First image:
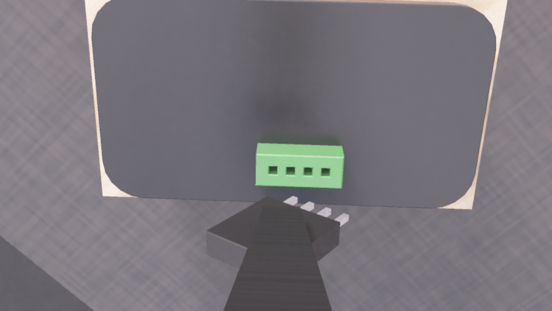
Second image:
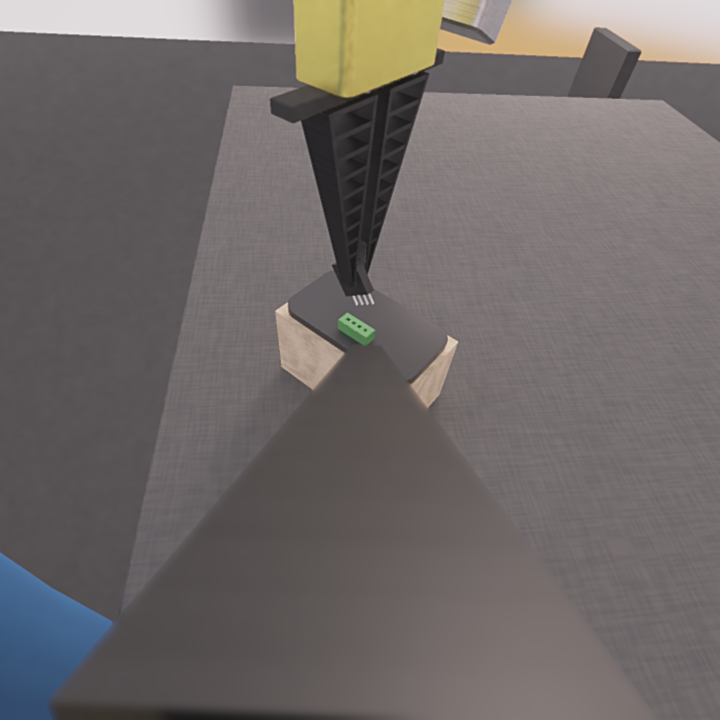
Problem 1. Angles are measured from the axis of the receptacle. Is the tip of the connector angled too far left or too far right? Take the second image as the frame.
Too far right

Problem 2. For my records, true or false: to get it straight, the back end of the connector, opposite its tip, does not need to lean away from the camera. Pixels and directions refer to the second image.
True

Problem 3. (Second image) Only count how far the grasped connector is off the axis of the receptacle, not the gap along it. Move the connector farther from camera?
Yes

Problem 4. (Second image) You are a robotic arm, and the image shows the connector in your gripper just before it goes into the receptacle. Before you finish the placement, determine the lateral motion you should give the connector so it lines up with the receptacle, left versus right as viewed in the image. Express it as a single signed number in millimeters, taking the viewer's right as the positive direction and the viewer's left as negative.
-4.0 mm

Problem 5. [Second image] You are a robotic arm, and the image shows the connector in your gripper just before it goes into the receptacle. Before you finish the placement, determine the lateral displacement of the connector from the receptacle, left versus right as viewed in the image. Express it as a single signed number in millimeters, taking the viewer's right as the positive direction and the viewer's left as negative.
+4.0 mm
